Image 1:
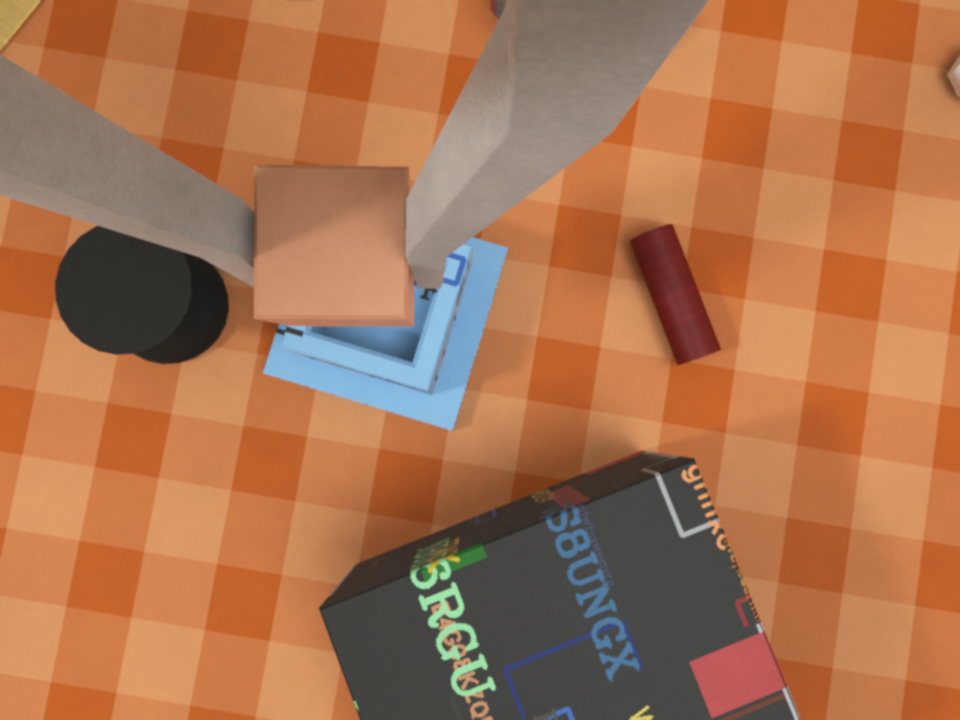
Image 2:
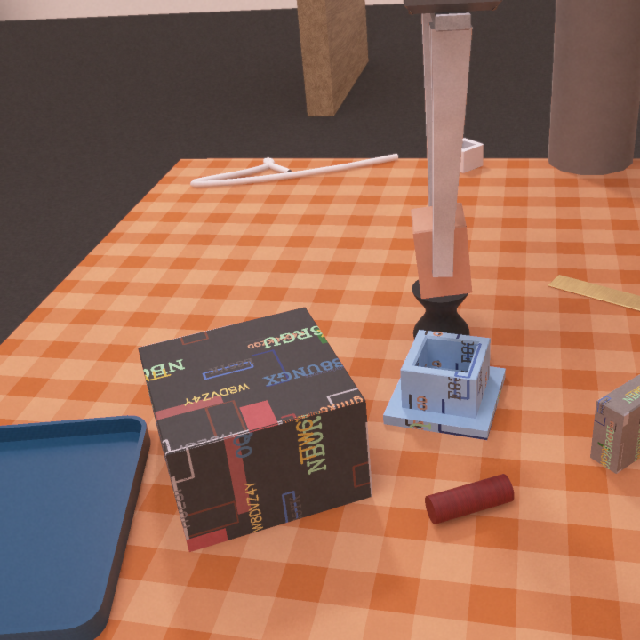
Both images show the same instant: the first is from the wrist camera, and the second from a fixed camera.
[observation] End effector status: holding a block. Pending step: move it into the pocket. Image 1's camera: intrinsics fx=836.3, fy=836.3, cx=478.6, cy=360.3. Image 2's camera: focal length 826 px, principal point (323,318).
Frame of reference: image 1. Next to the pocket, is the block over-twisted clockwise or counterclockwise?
counterclockwise
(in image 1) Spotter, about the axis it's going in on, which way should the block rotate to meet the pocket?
Clockwise
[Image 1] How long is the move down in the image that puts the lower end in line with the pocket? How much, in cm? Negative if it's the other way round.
0.0
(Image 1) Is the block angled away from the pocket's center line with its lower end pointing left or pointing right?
left
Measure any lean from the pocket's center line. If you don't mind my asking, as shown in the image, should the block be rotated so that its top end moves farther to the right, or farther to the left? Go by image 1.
Its top end should move 2° farther to the left.
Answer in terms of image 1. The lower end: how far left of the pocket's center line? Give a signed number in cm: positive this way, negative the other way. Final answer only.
0.0
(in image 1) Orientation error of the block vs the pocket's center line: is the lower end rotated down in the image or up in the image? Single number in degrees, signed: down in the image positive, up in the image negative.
-5
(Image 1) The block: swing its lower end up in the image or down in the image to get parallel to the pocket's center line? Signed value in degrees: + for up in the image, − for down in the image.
-5
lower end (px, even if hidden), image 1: (353,266)
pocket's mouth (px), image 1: (376,295)
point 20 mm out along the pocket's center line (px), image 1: (367,282)
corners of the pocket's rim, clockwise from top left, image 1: (341,229), (443,260), (412,362), (309,331)
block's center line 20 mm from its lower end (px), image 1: (342,254)
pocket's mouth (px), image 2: (446,353)
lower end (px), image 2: (444,283)
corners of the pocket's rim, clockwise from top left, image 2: (427,336), (477,342), (467,371), (414,364)
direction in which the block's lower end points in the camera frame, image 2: [0.17, 0.82, 0.55]
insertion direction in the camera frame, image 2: [0.08, 0.85, 0.52]
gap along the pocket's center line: 4.2 cm
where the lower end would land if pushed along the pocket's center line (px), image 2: (445,353)
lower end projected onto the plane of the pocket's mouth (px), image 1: (376,297)
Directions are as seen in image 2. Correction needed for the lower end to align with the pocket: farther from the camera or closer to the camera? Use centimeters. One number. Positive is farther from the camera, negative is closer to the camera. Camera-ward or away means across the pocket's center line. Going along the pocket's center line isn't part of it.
0.0
